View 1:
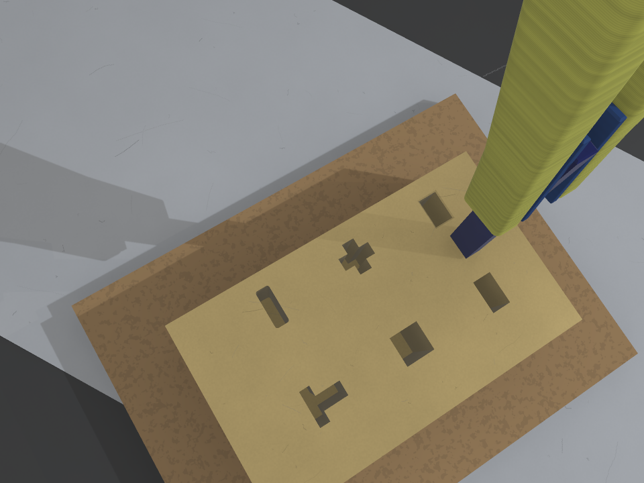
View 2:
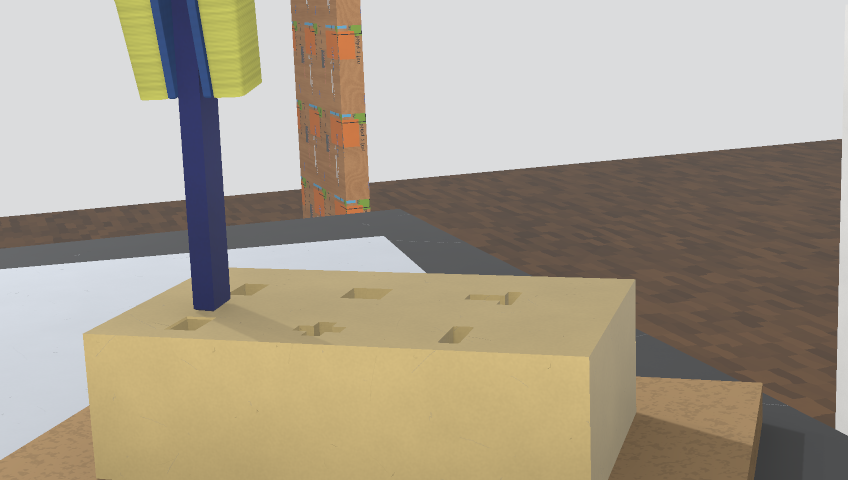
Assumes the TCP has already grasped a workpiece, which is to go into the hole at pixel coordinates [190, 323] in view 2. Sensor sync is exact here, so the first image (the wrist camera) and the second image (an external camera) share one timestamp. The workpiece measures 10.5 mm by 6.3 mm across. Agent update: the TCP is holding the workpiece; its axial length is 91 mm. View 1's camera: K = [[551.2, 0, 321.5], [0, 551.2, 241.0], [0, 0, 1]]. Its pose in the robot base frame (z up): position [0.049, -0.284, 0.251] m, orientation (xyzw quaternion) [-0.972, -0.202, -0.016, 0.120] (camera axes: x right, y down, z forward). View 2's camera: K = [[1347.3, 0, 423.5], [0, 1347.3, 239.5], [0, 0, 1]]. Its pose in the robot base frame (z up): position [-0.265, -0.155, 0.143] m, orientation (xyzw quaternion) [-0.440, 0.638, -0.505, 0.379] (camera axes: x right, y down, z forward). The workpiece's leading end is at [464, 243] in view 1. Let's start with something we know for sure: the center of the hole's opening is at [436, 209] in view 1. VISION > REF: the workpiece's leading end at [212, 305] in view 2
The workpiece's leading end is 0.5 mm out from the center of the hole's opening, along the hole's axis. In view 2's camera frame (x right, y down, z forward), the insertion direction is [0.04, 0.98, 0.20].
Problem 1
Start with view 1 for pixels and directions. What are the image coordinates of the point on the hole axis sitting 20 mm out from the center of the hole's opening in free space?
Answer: [452, 192]

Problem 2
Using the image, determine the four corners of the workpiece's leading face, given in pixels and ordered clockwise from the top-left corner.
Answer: [451, 236], [462, 229], [477, 250], [465, 257]

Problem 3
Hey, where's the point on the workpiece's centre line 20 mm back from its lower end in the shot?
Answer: [479, 228]

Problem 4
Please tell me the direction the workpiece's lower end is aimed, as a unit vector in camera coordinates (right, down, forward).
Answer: [-0.02, 0.26, 0.97]

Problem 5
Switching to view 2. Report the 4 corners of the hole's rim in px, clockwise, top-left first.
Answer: [166, 328], [187, 317], [213, 318], [193, 330]

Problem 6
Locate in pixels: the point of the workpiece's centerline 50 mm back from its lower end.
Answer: [200, 126]

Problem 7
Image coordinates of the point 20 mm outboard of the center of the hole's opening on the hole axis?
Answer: [184, 249]

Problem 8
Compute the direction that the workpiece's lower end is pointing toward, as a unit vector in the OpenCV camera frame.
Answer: [0.02, 0.96, 0.27]

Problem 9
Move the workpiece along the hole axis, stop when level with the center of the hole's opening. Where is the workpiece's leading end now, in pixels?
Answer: [212, 307]

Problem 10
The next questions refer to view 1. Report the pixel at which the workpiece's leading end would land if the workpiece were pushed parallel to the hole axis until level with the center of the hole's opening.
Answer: [463, 243]

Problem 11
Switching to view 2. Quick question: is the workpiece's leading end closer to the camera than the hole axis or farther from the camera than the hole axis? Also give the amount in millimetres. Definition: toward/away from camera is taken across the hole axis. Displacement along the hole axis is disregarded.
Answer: Farther, 15.7 mm

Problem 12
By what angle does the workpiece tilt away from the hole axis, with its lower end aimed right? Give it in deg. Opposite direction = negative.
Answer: 0

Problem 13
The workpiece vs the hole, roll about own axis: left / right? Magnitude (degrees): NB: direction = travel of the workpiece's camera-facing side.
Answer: 0°

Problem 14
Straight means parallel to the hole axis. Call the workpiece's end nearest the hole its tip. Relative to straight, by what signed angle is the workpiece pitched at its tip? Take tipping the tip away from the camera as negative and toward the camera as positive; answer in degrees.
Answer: -4°

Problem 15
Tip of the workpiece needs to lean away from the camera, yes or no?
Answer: No

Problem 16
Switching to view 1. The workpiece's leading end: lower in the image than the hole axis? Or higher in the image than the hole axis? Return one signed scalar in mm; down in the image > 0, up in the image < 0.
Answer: +13.5

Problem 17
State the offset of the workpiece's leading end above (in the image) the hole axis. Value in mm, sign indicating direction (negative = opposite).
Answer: -13.5
